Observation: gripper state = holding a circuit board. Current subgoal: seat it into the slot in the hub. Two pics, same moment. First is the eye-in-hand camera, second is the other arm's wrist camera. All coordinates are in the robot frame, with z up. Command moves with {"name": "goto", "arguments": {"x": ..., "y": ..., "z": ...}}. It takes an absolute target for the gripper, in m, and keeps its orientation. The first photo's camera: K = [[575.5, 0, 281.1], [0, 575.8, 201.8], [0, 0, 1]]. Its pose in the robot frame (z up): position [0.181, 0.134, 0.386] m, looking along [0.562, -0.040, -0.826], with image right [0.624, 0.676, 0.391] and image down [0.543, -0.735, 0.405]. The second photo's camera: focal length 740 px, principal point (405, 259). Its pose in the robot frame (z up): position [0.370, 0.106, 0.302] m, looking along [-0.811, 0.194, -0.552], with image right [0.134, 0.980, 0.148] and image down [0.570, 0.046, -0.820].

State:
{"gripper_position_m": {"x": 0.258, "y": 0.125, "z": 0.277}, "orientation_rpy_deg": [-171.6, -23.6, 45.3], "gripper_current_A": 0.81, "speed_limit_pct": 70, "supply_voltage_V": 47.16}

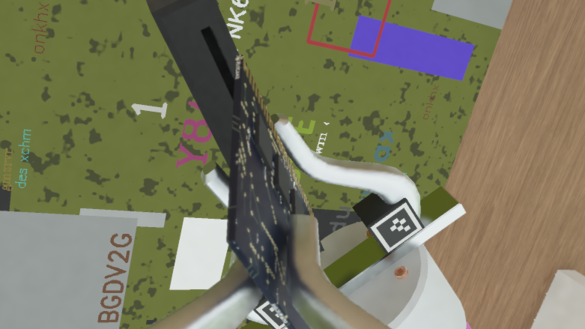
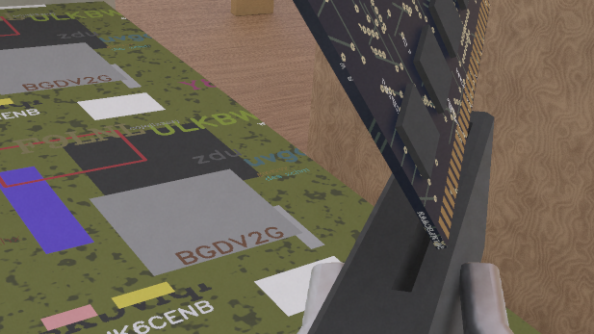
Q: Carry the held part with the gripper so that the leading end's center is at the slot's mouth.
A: {"name": "goto", "arguments": {"x": 0.257, "y": 0.123, "z": 0.261}}
